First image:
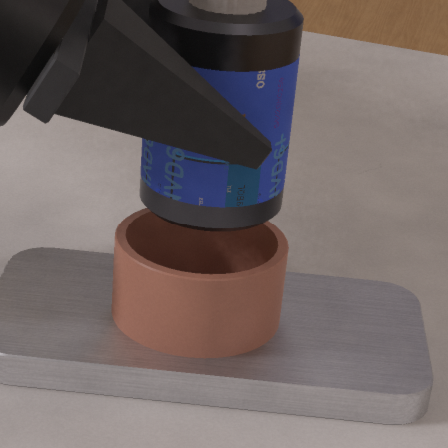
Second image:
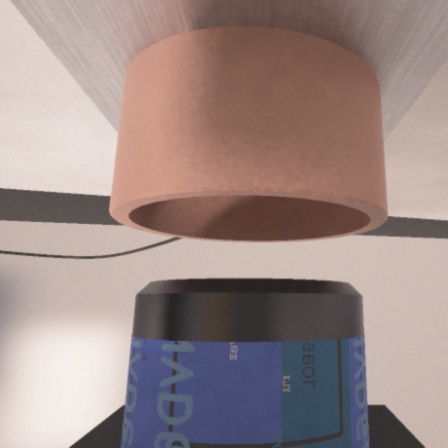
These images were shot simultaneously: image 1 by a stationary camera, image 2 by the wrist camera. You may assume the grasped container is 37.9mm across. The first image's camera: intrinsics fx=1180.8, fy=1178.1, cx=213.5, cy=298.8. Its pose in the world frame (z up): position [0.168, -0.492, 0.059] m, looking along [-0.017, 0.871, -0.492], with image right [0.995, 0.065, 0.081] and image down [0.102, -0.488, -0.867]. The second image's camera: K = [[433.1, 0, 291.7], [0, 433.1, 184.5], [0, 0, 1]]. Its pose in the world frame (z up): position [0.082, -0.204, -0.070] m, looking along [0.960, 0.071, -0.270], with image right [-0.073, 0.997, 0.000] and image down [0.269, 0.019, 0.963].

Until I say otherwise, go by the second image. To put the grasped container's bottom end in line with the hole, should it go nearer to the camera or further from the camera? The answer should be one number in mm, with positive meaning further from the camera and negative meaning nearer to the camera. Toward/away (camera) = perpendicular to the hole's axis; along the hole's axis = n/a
-1
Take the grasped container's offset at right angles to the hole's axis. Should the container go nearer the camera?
Yes
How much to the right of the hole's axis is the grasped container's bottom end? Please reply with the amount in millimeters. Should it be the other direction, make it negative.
0
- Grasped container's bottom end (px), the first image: (210, 203)
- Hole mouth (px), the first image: (202, 238)
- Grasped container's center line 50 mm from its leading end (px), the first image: (226, 19)
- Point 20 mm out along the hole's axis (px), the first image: (207, 170)
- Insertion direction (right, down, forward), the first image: [-0.08, 0.87, 0.49]
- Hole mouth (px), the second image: (252, 223)
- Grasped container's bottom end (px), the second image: (251, 284)
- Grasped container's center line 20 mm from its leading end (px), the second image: (248, 411)
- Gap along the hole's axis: 10 mm
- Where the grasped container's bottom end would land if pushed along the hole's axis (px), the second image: (253, 225)
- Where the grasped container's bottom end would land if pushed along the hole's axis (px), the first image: (207, 238)
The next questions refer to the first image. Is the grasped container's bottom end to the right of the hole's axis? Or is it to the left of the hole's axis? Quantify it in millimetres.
Right, 1 mm
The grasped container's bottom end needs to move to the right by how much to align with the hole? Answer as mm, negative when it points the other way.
-1
